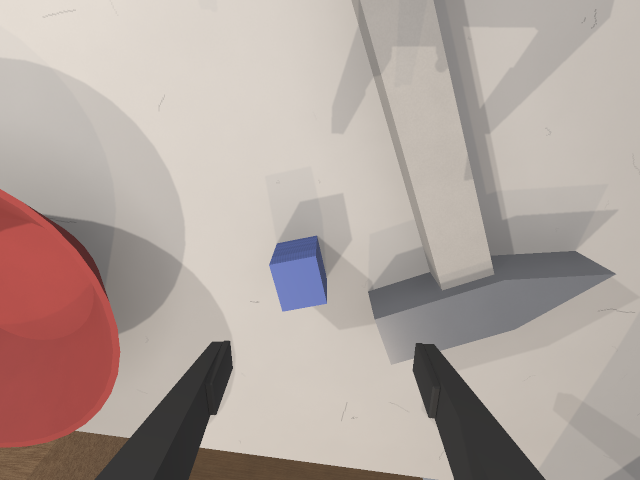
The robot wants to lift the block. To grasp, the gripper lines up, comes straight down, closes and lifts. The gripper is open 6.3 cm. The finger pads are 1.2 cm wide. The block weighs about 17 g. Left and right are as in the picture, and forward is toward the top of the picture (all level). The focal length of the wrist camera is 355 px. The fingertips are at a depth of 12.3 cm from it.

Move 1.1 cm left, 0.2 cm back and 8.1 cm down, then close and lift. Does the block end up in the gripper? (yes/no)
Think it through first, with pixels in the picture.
Open fingertips: (247, 265) and (359, 266)
Their height above the table: 0.8 cm
Way in: clear.
The fingers overlap it by 2.3 cm from their tips.
Width at the pads: 2.5 cm
Once gripped, the pads press on it about 10° from head-on.
Weight: about 17 g
Center of mass: (300, 271), 0.0 cm horizontally from the middle of where it's gripped
The pads can hold that.
Answer: yes
